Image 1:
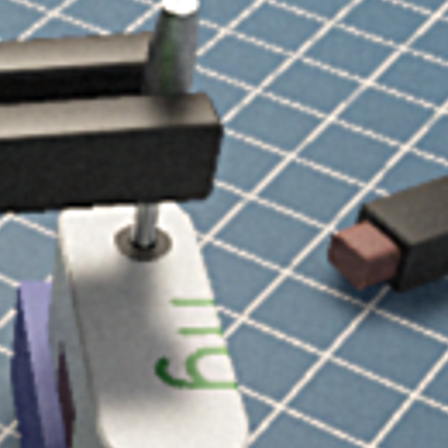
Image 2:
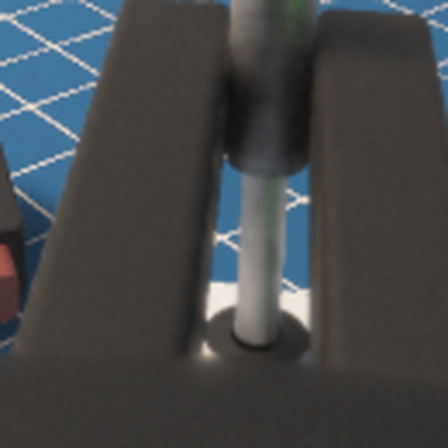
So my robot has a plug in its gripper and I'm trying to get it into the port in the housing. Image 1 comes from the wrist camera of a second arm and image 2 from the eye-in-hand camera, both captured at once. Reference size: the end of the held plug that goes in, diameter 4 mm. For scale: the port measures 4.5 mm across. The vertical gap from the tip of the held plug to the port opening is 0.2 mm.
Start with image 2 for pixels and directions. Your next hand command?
It's lined up and straight, so push it straight in.
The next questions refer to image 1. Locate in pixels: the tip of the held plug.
(142, 241)
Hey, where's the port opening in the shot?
(143, 241)
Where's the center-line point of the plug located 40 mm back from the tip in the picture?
(178, 17)
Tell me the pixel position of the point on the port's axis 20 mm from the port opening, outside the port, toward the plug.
(159, 135)
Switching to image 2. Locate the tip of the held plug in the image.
(256, 335)
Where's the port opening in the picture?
(256, 336)
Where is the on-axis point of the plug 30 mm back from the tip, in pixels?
(273, 28)
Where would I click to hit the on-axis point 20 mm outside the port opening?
(266, 136)
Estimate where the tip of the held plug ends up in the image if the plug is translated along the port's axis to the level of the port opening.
(256, 337)
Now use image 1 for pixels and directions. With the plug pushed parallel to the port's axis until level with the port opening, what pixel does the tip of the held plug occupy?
(142, 241)
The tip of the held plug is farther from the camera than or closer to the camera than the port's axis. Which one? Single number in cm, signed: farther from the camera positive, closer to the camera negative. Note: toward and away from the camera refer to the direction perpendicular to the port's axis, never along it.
0.0
